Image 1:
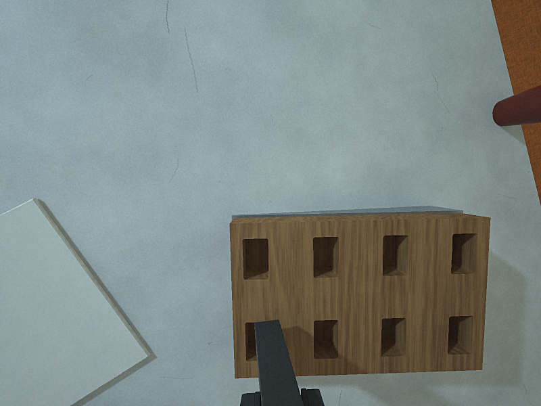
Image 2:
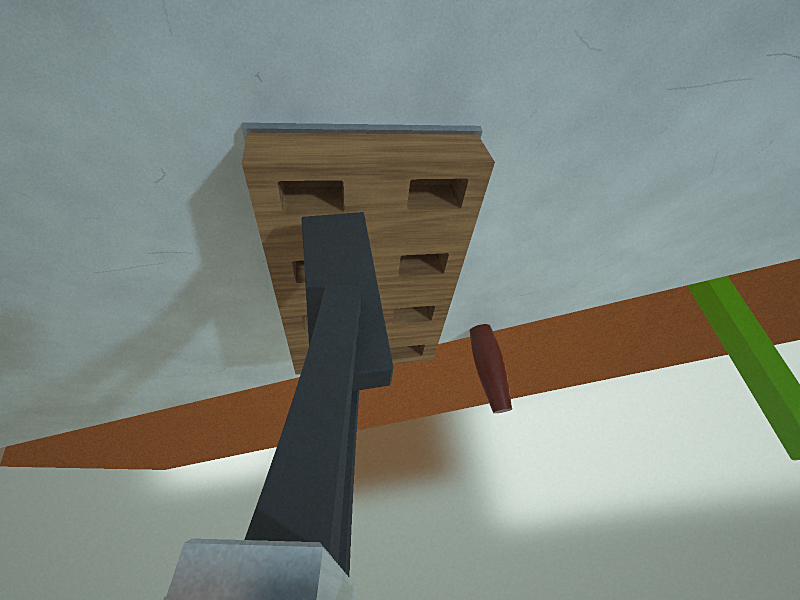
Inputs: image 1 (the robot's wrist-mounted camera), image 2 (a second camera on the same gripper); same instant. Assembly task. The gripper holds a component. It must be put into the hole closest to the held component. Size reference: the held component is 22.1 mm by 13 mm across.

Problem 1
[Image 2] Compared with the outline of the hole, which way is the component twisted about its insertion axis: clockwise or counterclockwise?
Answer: It's twisted counterclockwise.

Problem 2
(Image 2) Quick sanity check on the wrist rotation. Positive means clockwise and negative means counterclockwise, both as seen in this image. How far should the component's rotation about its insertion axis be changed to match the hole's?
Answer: 2°

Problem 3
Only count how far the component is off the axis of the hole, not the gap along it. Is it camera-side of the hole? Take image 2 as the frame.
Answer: No.

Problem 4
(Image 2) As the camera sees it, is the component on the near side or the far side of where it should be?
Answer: the far side

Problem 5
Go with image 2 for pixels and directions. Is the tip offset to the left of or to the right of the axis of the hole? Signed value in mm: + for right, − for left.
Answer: 7.2

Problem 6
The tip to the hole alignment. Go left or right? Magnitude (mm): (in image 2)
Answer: 7.2 mm left

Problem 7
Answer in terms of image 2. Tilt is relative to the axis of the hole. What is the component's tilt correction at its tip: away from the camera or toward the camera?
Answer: The tip needs 6° away from the camera.

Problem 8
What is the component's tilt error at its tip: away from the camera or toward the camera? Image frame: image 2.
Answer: The tip is off by 6° toward the camera.

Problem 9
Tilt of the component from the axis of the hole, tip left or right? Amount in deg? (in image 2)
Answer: 2° left

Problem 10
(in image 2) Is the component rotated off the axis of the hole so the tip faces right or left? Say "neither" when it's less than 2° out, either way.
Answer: neither

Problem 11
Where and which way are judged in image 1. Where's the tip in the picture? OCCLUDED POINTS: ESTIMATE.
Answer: [268, 340]

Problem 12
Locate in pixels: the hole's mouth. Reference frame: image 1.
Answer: [257, 341]

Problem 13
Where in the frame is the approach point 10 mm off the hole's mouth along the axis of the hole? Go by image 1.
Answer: [257, 353]

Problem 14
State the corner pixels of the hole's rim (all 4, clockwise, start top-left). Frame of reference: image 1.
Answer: [244, 322], [269, 321], [270, 360], [246, 361]

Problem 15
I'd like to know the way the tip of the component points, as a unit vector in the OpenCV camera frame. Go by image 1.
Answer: [-0.12, -0.05, 0.99]

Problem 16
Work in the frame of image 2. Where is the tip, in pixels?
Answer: [334, 226]

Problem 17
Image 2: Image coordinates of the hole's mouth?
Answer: [312, 197]

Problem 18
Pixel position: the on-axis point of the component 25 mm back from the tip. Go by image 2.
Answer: [341, 279]

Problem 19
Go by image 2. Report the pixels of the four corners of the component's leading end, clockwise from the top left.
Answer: [303, 216], [362, 212], [362, 235], [307, 239]

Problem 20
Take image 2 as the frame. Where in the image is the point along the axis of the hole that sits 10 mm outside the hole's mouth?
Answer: [313, 214]

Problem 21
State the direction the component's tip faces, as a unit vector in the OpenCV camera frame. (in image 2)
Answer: [-0.19, -0.82, 0.54]

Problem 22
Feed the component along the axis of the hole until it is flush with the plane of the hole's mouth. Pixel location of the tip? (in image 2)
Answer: [332, 209]

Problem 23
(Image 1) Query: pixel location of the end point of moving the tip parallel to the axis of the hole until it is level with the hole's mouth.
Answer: [267, 329]

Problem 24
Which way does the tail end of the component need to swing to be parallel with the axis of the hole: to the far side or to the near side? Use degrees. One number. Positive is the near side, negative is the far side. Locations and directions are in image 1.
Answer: -2

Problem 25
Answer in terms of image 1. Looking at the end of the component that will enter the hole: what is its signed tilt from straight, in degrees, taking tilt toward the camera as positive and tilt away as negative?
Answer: -2°
